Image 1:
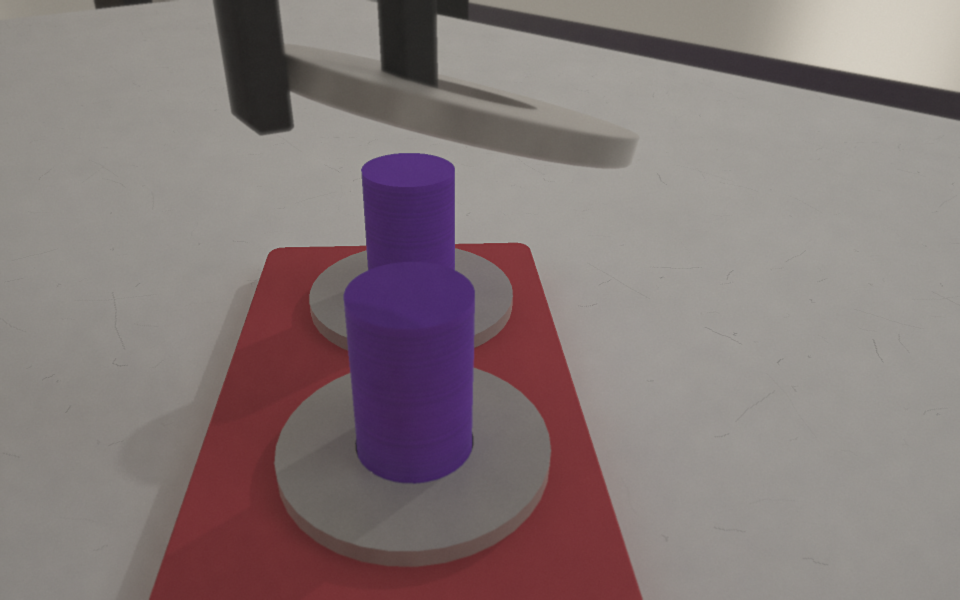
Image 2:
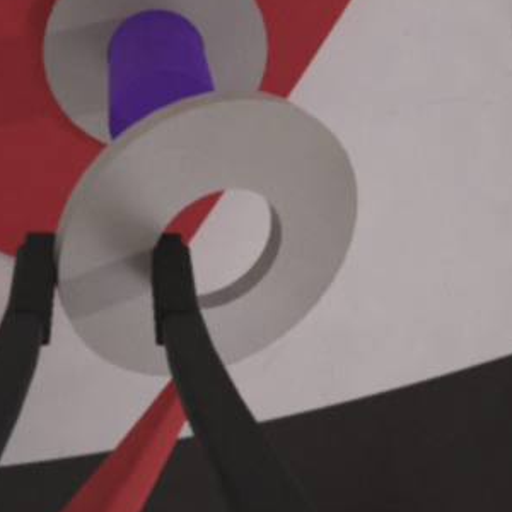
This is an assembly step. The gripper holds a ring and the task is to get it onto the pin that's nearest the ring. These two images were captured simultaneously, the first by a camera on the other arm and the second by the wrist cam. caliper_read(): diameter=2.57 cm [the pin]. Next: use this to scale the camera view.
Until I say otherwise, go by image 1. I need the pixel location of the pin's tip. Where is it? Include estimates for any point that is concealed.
[409, 292]
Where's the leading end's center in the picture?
[454, 117]
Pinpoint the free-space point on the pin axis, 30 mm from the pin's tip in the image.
[404, 145]
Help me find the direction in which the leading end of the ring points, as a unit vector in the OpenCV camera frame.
[-0.24, 0.91, 0.33]
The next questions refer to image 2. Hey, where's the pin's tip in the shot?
[165, 122]
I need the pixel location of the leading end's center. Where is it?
[209, 238]
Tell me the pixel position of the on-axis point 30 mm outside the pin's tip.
[175, 195]
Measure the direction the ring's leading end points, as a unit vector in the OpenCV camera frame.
[-0.30, -0.39, 0.87]
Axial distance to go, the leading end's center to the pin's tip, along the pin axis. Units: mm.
36 mm
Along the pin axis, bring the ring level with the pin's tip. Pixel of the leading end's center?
[191, 146]
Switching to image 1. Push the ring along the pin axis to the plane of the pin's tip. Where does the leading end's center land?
[453, 298]
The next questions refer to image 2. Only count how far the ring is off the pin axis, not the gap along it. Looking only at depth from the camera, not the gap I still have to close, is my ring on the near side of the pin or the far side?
It's on the far side.
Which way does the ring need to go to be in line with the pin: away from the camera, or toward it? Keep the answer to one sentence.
It needs to go toward the camera.
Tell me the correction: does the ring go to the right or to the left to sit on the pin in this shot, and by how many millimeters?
To the left, 5 millimeters
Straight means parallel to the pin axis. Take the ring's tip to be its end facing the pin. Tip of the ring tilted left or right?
Left
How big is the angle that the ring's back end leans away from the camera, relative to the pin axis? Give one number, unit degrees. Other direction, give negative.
0
